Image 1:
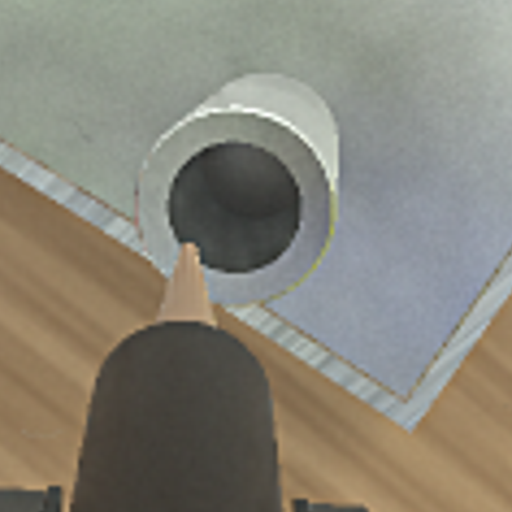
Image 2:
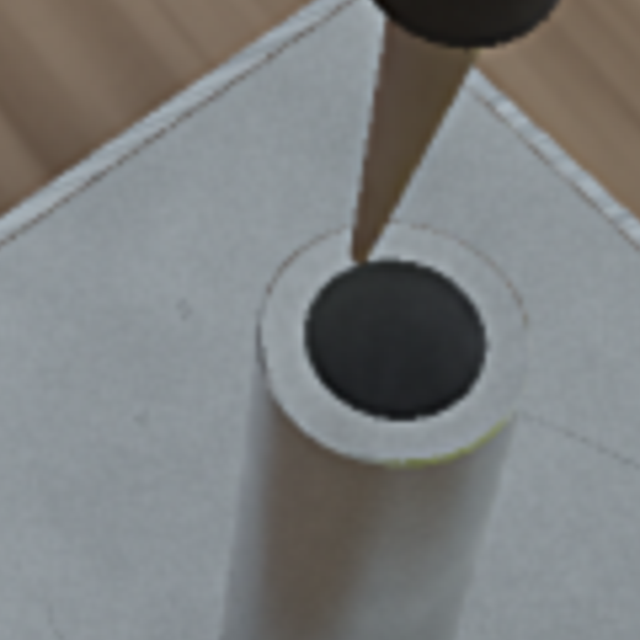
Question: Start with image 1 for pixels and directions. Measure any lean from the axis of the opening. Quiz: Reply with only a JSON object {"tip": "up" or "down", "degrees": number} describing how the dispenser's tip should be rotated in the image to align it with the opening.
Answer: {"tip": "down", "degrees": 5.6}
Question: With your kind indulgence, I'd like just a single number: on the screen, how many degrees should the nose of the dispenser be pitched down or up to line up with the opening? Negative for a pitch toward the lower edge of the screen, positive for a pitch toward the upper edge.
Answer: -5.6°
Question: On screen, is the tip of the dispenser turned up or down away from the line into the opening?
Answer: up
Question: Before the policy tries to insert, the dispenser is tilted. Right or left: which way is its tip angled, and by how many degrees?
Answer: Left, 4.5 degrees
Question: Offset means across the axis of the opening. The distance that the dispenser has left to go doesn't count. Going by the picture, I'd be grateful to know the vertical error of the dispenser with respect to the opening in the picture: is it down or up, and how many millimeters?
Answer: Down, 2.7 mm
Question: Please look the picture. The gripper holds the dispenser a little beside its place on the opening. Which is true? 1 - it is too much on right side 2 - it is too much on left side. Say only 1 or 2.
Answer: 2
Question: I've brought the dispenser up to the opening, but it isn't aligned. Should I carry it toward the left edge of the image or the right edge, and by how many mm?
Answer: The right edge, 3.9 mm
